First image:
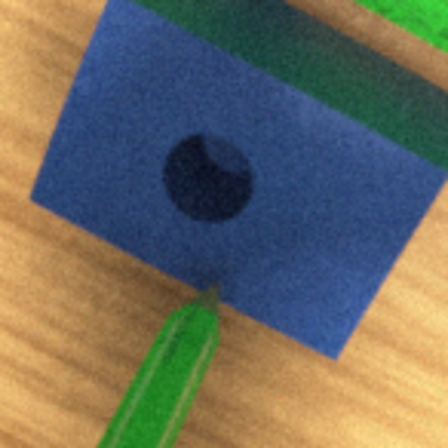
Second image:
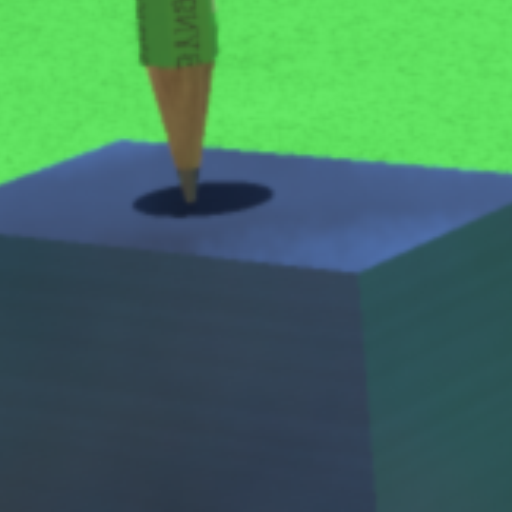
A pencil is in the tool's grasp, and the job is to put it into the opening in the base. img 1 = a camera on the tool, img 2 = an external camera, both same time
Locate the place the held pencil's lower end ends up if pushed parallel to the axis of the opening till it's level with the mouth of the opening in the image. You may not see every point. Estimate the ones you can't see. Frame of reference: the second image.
[193, 238]
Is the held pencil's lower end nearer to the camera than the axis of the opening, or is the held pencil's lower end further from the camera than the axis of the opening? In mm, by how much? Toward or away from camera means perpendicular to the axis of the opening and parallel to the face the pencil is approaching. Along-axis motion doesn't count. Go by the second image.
Nearer, 18.8 mm
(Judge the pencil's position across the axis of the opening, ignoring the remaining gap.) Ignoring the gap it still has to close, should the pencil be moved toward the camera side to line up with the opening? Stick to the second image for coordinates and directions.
No
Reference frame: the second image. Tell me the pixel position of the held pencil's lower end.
[190, 201]
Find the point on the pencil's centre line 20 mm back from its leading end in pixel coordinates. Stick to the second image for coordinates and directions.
[177, 32]
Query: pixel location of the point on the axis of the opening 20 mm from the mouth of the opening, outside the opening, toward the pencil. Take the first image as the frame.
[176, 222]
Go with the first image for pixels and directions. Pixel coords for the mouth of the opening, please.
[207, 179]
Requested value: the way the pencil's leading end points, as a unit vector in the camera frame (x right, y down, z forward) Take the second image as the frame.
[0.07, 0.99, 0.07]
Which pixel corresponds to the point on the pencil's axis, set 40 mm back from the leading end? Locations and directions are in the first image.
[156, 403]
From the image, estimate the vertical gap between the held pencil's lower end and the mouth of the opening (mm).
4.4 mm
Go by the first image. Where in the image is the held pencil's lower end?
[217, 283]
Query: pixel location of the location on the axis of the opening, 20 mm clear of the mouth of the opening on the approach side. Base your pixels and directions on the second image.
[190, 37]
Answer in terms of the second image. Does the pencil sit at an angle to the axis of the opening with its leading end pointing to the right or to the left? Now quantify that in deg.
0 degrees
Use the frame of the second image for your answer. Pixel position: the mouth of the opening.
[203, 199]
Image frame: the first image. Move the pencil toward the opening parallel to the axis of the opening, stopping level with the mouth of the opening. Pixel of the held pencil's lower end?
[223, 272]
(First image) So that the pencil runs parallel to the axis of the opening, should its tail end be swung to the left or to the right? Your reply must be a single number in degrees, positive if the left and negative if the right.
0
